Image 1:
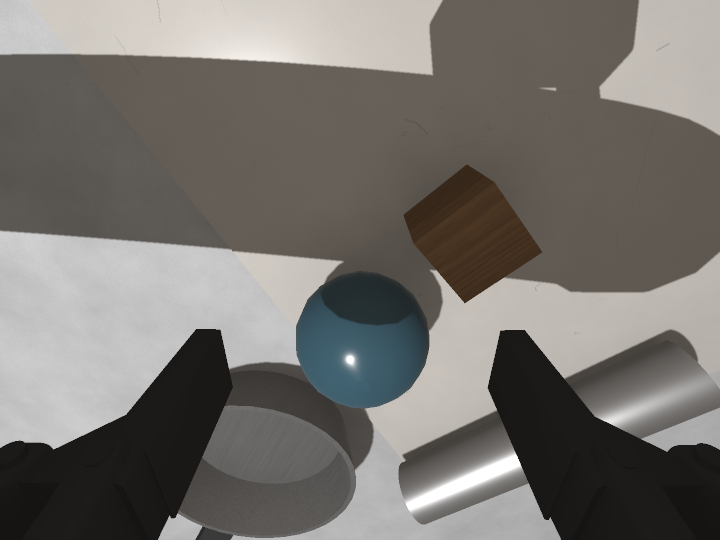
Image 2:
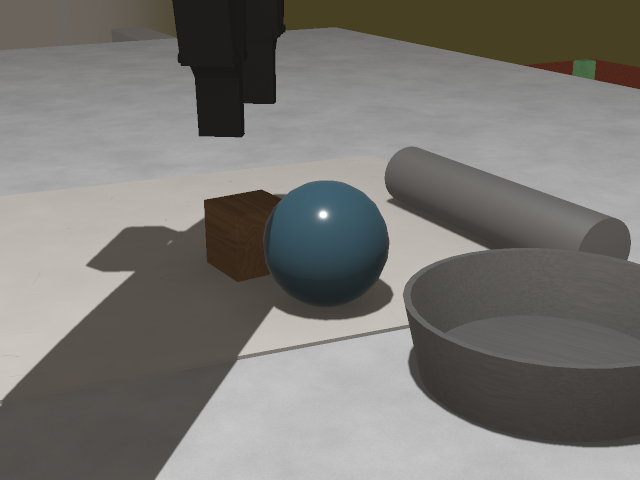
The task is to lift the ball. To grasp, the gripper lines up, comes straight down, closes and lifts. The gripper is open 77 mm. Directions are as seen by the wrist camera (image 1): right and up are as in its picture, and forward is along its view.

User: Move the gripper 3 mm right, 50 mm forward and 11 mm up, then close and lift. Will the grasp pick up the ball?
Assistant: No

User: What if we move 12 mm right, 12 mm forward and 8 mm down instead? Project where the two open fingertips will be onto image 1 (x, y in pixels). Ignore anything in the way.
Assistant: (279, 373) and (517, 374)

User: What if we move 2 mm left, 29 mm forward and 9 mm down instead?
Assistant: (251, 363) and (457, 364)

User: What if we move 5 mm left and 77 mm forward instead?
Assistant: (275, 320) and (426, 321)

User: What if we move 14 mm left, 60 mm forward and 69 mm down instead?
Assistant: (247, 474) and (413, 475)

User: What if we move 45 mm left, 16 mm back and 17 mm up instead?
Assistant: (18, 307) and (335, 308)

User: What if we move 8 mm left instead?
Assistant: (199, 359) and (465, 360)
